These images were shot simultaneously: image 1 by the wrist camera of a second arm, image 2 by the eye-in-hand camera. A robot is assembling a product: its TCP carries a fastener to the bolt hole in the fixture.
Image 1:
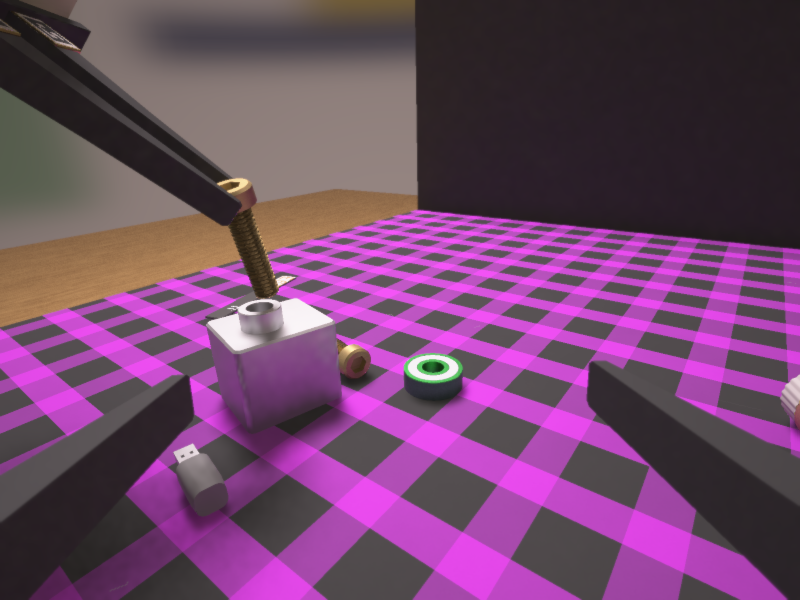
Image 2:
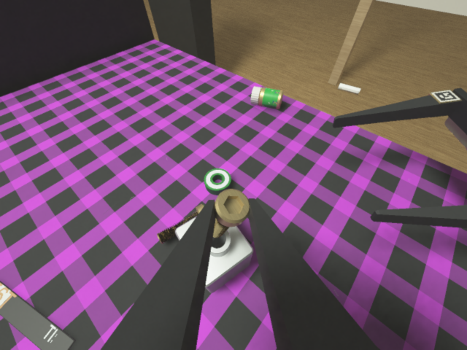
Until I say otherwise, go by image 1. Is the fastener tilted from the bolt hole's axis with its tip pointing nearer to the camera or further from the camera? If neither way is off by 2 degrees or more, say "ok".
further

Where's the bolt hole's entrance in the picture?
[259, 306]

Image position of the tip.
[267, 292]

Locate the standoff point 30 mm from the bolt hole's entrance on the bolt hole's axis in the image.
[249, 246]

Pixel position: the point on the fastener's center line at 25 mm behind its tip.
[250, 246]

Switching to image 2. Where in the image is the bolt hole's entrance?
[217, 239]

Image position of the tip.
[216, 229]

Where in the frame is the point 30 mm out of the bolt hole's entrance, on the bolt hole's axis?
[213, 224]

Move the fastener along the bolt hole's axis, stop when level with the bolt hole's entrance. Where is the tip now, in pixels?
[217, 233]

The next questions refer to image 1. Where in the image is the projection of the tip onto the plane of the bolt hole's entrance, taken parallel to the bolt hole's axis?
[269, 306]

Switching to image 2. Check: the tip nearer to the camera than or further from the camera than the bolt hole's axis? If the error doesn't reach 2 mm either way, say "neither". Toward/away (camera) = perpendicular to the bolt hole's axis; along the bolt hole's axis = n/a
further

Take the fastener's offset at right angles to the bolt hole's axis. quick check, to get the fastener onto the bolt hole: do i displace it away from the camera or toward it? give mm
toward the camera, 4.7 mm

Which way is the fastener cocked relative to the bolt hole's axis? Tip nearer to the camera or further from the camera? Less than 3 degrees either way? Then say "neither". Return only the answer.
further

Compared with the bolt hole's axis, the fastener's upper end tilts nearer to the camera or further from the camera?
nearer
